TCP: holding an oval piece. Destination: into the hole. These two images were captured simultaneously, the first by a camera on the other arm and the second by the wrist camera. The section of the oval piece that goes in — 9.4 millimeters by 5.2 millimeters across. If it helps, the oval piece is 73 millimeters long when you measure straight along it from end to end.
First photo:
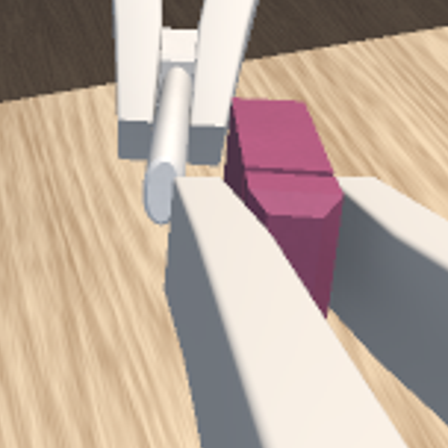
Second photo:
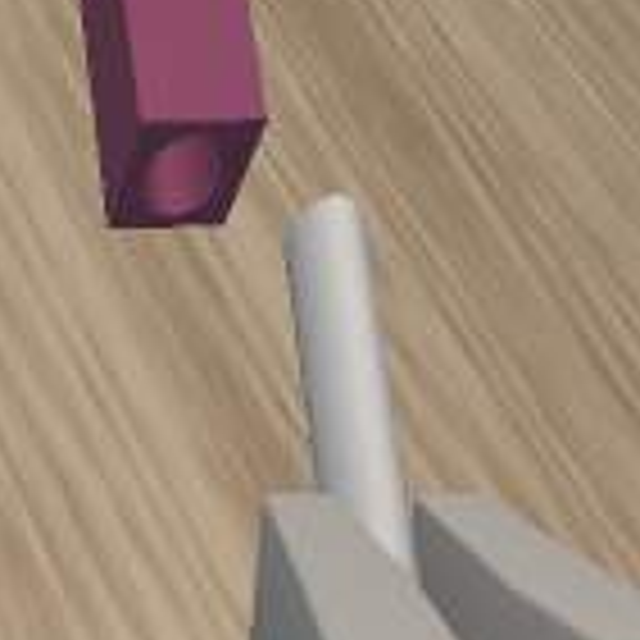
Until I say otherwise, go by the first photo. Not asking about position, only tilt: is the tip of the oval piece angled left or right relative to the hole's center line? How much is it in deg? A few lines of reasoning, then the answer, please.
Tip at (162, 192)
50 mm back along its center line: (175, 95)
If it were straight, that would be at (165, 100)
The difference has a component of 10.8 px right
At about 6.29 px/mm, that's 10.8 / 6.29 = 1.7 mm
Its back end leans asin(1.7 / 50) = 2° that way, so its tip points left
=> Left, 2°
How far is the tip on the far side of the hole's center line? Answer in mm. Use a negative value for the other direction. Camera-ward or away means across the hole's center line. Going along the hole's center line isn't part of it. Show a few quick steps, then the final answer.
The first photo: tip at (162, 192), hole at (262, 149)
The second photo: tip at (322, 226), hole at (184, 176)
Let g be the gap along the axis, d the offset away from the first photo's camera, and s the offset to the right in the first photo
s ≈ -12.4 mm
In the first photo it looks -2.3 mm out along the axis: 0.28 g - 0.95 d - 0.13 s = -2.3
In the second photo it looks 5.3 mm out along the axis: 0.84 g + 0.49 d - 0.25 s = 5.3
Solving: g = 0.2 mm, d = 4.2 mm
=> 4.2
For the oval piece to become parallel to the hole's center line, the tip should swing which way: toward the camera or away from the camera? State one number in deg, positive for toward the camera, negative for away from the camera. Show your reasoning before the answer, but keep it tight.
Tip at (162, 192)
50 mm back along its center line: (175, 95)
If it were straight, that would be at (165, 100)
The difference has a component of 3.5 px toward the camera
At about 5.94 px/mm, that's 3.5 / 5.94 = 0.6 mm
Its back end leans asin(0.6 / 50) = 1° that way, so its tip points away from the camera
=> 1
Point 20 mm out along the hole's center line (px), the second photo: (221, 435)
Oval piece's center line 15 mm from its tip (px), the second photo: (348, 409)
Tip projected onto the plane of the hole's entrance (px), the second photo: (321, 224)
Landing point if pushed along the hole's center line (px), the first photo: (162, 192)
